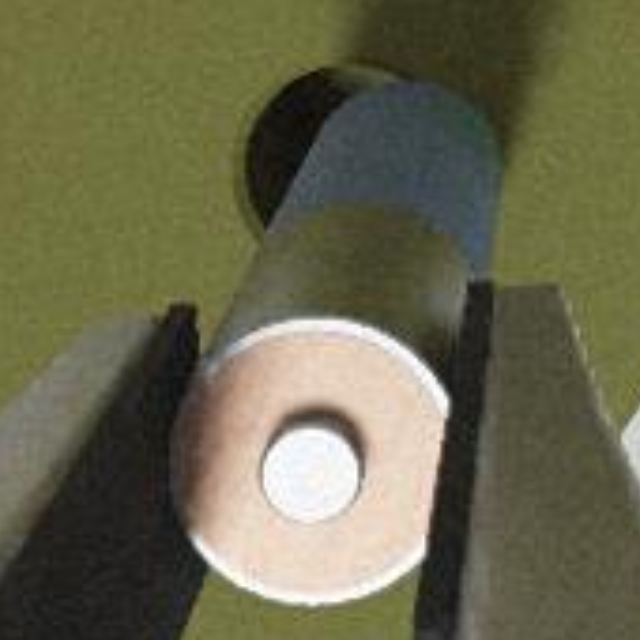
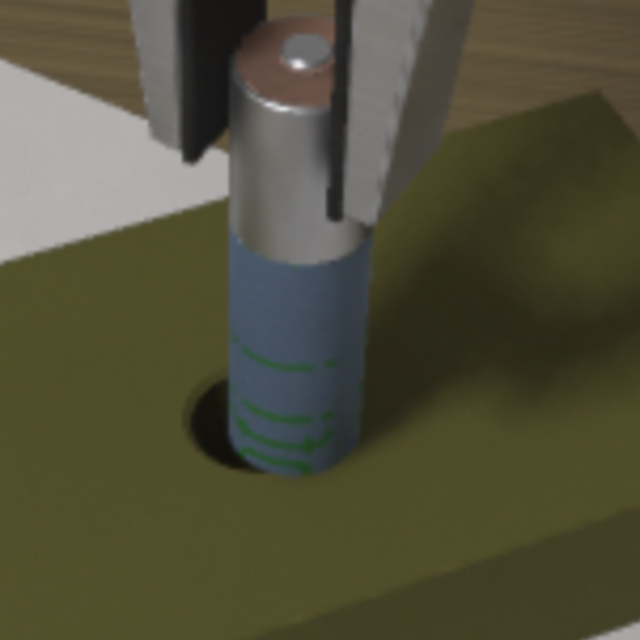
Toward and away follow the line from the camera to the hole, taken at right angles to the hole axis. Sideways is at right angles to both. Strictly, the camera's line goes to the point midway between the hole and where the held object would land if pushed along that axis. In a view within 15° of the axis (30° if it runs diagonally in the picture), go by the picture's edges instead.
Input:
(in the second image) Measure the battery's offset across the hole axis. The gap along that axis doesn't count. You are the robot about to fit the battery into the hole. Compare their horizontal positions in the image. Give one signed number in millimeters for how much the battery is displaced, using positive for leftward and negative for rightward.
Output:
-3.6 mm
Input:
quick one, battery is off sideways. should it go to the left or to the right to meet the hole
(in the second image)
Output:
to the left
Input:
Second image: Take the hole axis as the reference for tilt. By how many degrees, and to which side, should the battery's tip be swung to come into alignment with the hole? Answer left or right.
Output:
2 degrees, right
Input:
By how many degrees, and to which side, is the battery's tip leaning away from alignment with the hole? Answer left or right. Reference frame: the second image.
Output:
2 degrees, left
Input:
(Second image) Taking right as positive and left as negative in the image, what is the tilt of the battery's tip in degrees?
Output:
-2°
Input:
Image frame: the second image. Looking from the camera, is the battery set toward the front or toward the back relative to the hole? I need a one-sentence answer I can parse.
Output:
It is set toward the front.
